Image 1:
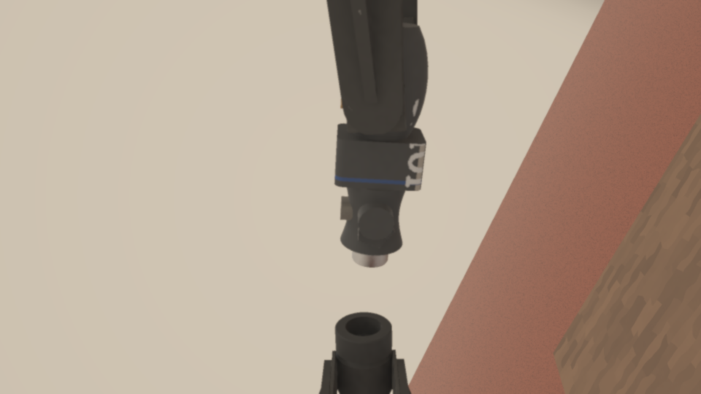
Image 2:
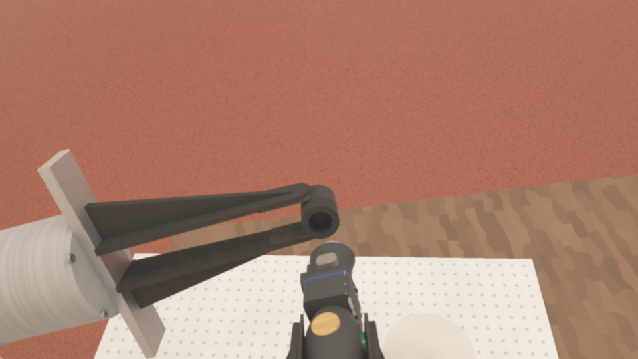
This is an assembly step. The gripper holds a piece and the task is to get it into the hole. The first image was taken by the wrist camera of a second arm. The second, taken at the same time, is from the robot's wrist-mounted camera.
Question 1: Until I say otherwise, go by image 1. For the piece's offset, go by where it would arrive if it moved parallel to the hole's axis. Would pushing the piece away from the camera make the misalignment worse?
Yes
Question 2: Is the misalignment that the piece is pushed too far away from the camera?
Yes
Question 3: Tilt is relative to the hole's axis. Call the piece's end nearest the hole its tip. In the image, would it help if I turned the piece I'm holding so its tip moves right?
Yes
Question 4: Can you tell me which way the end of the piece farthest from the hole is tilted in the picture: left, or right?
Right
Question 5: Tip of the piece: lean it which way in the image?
Right
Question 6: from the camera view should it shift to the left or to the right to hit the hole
to the left
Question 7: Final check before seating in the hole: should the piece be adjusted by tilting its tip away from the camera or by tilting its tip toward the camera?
It should be adjusted by tilting its tip 4.5° toward the camera.
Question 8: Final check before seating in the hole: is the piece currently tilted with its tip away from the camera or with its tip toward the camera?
It is tilted with its tip 4.5° away from the camera.
